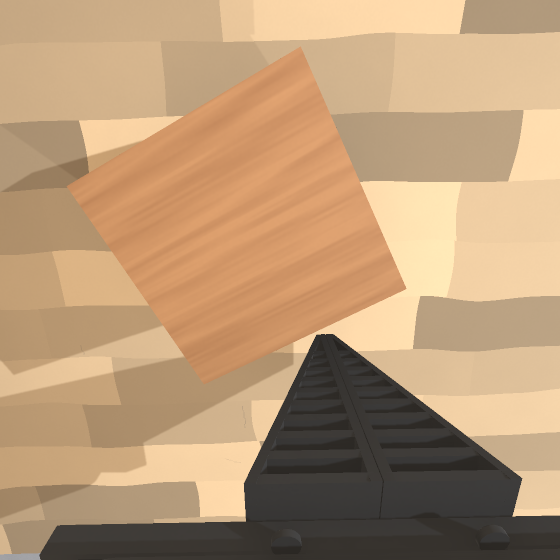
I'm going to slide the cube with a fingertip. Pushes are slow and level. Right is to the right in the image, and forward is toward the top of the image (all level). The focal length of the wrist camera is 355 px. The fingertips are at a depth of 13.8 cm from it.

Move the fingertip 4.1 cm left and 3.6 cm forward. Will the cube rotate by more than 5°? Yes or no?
Yes
